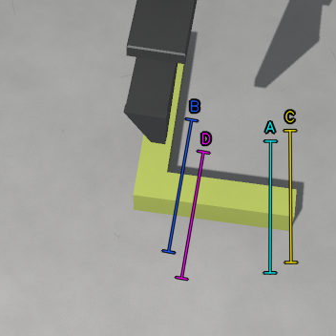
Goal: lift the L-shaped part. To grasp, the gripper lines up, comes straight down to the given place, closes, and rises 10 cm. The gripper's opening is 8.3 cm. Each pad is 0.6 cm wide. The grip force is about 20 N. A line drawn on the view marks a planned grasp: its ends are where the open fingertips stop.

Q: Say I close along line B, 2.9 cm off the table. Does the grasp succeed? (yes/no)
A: no
